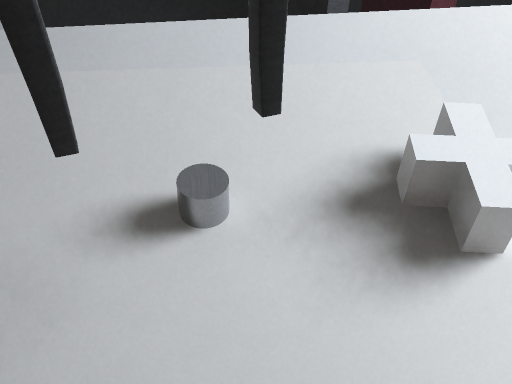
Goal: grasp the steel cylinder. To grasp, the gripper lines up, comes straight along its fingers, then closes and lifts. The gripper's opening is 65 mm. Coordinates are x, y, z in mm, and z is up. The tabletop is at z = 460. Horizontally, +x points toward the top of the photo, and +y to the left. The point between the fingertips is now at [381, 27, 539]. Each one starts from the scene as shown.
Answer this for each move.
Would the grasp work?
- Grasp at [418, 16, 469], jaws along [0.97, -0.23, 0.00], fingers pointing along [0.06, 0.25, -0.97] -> Yes.
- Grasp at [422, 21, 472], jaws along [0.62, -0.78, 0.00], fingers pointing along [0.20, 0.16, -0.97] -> Yes.
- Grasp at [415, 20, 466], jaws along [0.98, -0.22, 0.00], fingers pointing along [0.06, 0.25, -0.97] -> Yes.
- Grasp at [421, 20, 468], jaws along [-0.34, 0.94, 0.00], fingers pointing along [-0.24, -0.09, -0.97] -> Yes.
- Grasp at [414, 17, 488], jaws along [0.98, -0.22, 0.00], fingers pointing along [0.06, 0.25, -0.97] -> No.
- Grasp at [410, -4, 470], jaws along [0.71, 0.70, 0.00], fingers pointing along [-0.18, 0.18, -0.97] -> No.
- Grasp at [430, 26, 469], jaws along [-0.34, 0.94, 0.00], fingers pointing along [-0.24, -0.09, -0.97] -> No.
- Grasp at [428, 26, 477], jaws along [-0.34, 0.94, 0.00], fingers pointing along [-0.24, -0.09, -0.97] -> No.
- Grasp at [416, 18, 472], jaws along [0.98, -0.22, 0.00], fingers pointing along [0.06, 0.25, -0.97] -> Yes.
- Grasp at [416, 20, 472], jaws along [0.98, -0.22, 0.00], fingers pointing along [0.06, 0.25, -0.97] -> Yes.
